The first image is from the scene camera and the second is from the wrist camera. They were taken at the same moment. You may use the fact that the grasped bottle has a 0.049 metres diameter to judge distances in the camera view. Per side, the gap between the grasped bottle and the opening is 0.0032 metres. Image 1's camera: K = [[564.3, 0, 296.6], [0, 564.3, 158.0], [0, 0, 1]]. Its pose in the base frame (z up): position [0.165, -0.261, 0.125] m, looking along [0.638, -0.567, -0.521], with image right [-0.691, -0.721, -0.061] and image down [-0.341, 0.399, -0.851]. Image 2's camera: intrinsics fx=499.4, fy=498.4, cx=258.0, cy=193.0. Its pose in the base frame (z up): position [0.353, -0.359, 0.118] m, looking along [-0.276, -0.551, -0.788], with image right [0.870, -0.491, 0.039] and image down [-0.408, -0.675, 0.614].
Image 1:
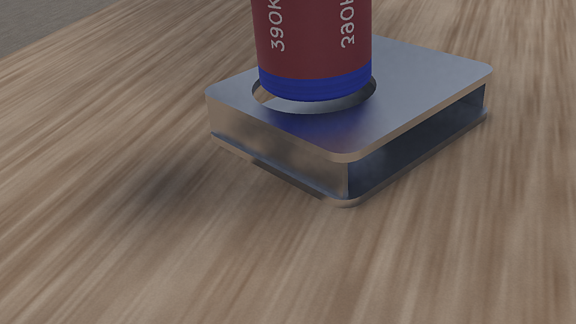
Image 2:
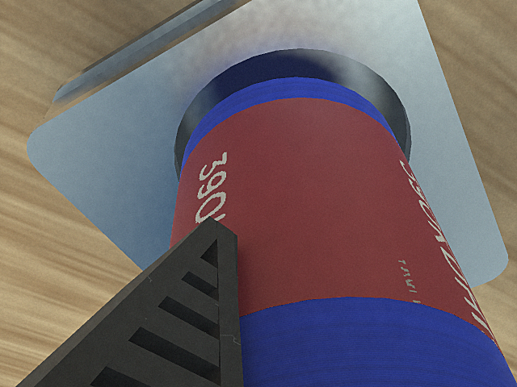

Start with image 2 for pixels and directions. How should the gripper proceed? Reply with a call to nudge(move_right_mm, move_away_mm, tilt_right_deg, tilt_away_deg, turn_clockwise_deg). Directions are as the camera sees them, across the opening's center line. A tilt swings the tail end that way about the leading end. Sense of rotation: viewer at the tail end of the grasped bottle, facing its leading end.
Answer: nudge(1.2, -0.4, 0, 0, 0)
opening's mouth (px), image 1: (313, 85)
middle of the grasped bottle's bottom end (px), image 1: (315, 79)
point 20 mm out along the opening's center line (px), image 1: (311, 42)
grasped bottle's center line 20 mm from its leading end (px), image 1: (313, 35)
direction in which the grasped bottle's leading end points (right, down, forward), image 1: [0.07, 0.85, 0.52]
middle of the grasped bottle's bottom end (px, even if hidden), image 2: (289, 172)
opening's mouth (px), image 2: (292, 162)
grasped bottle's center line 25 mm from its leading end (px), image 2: (300, 247)
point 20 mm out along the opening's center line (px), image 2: (301, 217)
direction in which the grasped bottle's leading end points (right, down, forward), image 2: [-0.04, -0.61, 0.79]
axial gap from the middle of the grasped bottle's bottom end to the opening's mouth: 3.3 mm
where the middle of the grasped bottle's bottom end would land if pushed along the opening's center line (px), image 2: (288, 164)
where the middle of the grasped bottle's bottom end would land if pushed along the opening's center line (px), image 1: (315, 86)
